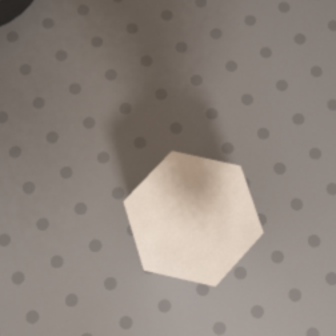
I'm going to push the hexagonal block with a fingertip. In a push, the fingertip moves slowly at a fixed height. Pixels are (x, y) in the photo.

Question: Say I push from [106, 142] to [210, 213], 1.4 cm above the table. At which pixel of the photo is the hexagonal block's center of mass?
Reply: [191, 223]

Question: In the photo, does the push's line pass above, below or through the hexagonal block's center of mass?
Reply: Above it

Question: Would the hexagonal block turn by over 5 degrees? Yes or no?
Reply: Yes
